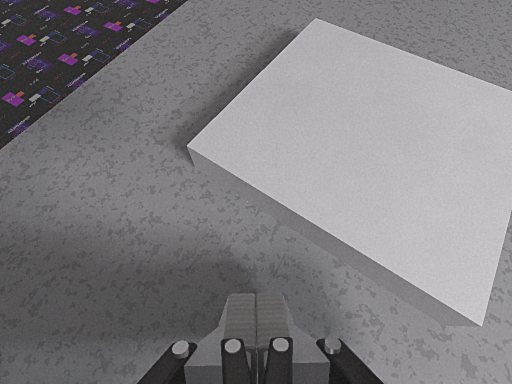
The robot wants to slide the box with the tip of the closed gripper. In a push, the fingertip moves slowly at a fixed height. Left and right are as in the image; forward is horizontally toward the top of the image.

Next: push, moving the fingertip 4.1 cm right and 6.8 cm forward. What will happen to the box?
It slides along with almost no turn.

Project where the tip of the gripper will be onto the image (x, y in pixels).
(334, 172)
